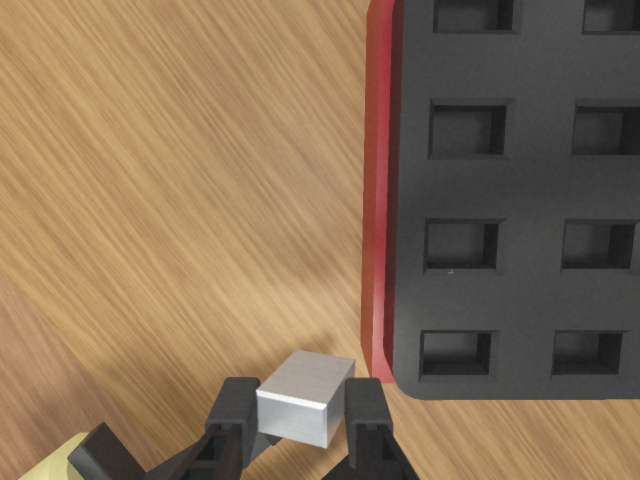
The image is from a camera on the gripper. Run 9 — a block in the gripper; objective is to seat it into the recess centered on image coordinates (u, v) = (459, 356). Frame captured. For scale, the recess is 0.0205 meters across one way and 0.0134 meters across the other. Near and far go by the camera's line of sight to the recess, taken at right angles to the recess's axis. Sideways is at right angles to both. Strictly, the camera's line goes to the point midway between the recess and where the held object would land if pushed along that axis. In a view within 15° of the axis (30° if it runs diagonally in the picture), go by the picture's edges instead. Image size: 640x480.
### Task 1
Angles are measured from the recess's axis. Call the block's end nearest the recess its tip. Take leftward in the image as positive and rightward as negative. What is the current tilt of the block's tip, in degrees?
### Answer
-20°
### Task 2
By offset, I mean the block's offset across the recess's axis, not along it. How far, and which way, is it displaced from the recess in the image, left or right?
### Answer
38 mm left
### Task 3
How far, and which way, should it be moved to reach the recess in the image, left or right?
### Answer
38 mm right
